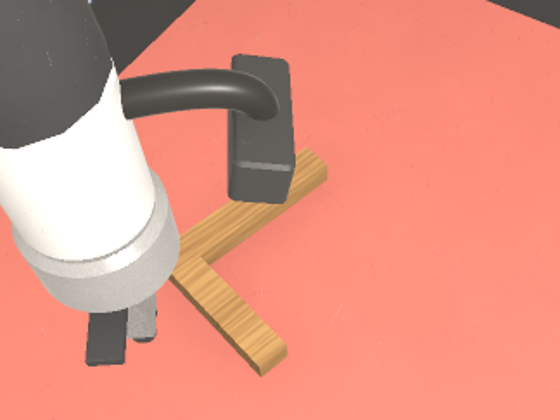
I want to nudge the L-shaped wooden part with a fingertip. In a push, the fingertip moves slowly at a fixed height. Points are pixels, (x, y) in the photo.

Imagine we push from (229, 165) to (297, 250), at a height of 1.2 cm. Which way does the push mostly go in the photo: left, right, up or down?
down

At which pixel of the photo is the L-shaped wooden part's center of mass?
(239, 252)

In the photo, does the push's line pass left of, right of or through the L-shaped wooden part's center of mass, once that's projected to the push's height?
Right of it

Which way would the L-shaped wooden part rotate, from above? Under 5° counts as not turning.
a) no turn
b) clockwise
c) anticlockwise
b
